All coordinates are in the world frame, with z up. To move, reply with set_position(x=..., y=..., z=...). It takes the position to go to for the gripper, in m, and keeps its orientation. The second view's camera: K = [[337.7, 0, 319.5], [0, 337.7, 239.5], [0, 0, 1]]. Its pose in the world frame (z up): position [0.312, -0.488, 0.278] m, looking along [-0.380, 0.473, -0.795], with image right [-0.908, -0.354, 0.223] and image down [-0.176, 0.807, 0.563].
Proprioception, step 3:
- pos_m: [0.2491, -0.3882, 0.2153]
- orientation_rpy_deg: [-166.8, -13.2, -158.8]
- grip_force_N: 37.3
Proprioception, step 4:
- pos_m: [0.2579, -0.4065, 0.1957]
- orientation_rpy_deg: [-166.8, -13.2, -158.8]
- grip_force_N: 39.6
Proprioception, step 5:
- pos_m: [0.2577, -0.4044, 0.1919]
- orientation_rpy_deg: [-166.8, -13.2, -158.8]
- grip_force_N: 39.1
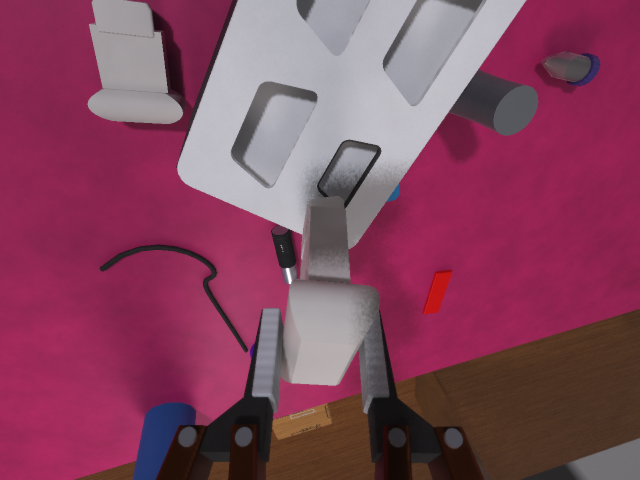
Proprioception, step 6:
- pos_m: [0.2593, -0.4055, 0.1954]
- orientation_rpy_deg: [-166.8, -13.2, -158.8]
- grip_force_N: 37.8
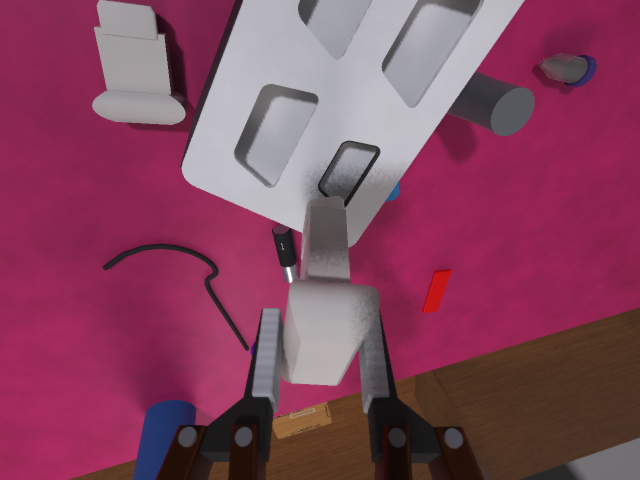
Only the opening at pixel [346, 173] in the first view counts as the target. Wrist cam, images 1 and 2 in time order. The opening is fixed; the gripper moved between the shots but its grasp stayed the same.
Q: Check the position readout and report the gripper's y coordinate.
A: -0.4055
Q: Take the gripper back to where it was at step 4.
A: set_position(x=0.2579, y=-0.4065, z=0.1957)
